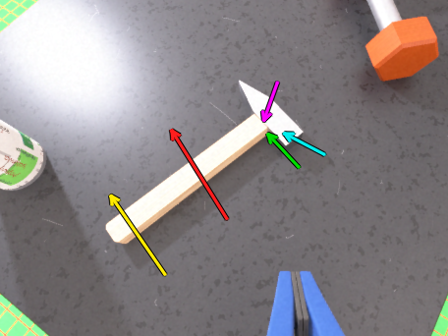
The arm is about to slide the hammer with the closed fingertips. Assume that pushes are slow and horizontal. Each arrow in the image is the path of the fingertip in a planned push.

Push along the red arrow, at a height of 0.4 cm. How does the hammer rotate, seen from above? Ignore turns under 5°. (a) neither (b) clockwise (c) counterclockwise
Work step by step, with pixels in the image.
The push goes from (226, 218) to (171, 130).
In the image, it goes mostly up.
The center of mass is at (262, 125).
The push's line passes left of the center of mass.
Pushing up, left of the center of mass, turns it clockwise.
Answer: b
